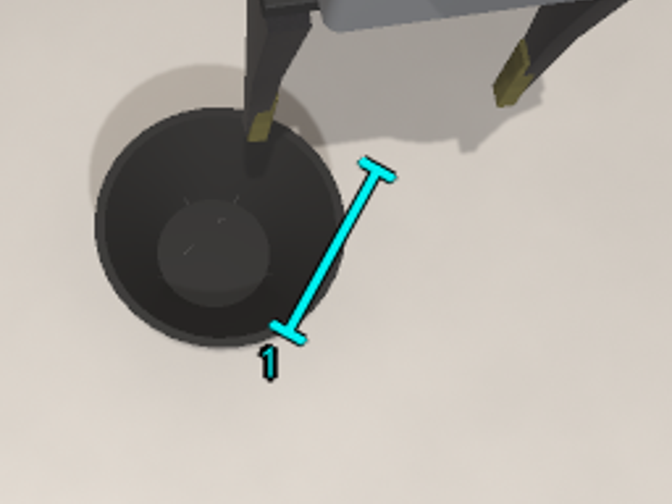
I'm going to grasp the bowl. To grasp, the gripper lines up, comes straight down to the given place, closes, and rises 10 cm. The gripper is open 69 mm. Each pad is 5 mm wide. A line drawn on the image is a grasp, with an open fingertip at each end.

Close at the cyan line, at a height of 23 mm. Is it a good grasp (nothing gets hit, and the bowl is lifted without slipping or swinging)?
No
